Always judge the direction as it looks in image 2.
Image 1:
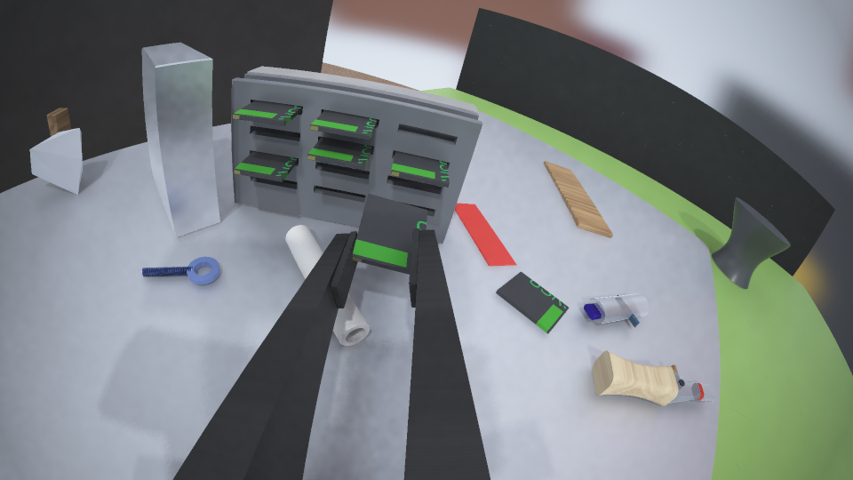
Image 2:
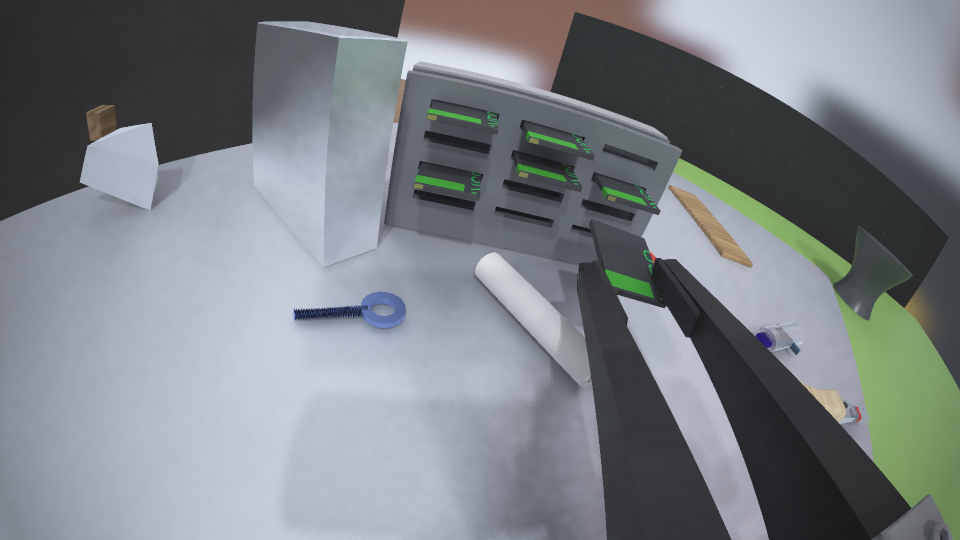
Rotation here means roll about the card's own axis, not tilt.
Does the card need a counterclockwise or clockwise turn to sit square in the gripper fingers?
counterclockwise

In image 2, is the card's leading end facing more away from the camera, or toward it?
away
